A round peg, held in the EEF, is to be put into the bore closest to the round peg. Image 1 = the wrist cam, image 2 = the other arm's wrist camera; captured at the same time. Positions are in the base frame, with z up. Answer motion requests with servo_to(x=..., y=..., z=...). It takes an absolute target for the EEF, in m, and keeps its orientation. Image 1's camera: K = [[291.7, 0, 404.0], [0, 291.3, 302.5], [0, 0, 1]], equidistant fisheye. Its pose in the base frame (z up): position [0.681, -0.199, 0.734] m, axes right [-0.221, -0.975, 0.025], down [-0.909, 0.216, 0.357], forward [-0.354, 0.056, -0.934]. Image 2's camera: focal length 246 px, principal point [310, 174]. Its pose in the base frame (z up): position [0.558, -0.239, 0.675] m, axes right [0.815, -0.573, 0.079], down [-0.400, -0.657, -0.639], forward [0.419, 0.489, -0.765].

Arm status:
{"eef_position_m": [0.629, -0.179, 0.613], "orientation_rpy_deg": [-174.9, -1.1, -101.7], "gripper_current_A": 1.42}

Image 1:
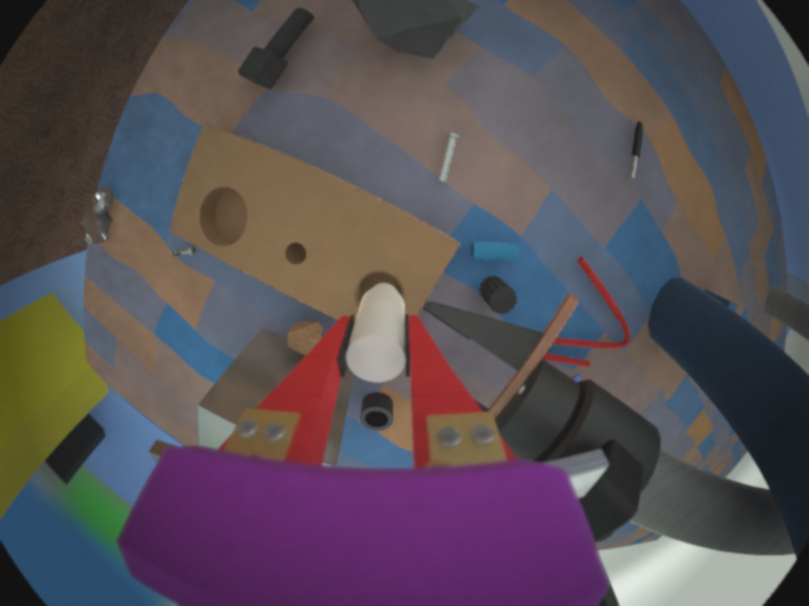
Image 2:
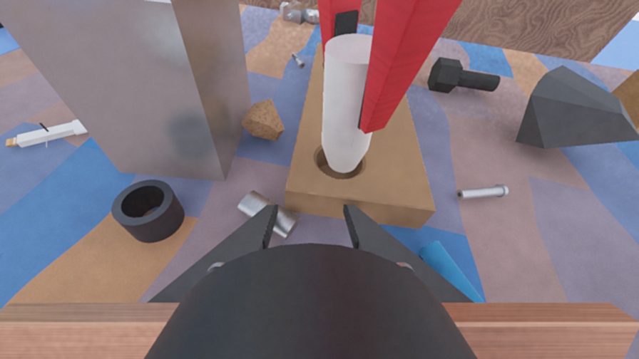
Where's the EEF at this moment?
[0.629, -0.179, 0.613]
